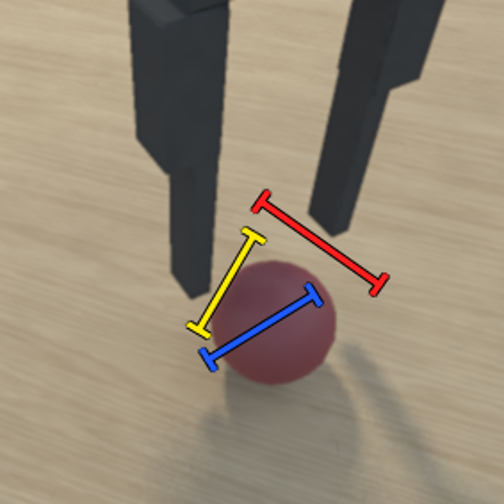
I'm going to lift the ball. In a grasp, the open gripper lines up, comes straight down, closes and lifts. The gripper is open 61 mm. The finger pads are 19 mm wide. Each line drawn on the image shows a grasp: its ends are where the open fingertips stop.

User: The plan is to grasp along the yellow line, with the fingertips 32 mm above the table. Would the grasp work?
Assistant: No
